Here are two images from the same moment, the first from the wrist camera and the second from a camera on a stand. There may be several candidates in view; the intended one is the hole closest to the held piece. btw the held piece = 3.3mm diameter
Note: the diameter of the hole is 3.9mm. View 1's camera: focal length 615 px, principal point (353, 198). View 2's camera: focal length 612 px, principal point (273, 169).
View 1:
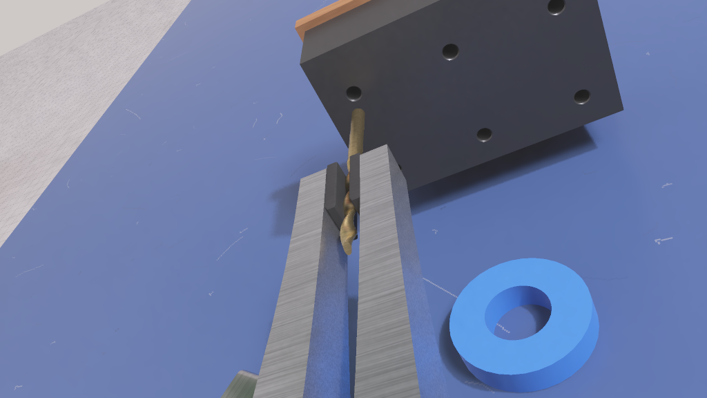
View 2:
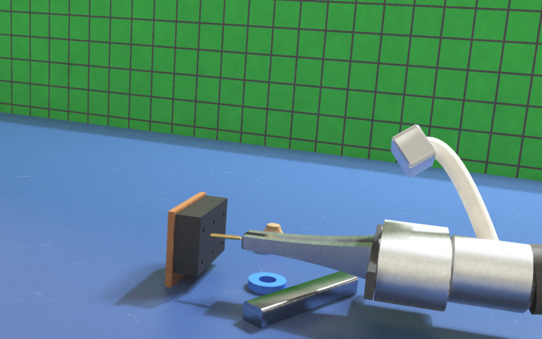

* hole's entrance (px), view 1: (353, 93)
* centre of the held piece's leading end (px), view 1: (358, 113)
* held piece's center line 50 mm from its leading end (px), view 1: (348, 236)
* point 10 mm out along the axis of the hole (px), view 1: (353, 112)
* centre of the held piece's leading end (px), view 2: (210, 235)
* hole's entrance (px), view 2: (203, 231)
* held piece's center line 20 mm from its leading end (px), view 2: (234, 237)
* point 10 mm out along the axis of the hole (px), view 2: (215, 232)
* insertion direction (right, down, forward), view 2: [-0.97, -0.11, 0.21]
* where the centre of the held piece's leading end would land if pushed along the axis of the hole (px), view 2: (203, 234)
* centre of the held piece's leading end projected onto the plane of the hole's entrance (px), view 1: (358, 102)

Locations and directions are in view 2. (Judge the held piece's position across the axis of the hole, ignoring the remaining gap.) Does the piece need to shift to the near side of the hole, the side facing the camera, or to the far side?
near

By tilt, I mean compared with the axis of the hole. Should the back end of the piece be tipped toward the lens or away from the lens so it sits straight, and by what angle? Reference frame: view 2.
Away from the lens, 2°

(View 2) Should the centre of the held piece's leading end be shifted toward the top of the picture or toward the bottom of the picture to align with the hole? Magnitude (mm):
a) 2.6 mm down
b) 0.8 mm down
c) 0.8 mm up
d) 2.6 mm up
d

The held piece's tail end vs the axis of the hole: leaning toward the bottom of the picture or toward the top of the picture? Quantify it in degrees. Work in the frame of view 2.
up, 2°

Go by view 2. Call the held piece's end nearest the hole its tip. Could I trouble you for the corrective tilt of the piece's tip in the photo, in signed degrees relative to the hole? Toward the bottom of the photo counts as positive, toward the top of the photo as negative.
-2°

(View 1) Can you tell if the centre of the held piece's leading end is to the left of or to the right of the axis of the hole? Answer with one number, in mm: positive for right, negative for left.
1.2

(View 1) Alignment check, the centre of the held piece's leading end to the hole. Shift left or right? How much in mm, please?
left, 1.2 mm

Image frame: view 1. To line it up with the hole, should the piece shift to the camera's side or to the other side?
the camera's side

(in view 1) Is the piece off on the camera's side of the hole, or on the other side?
the other side
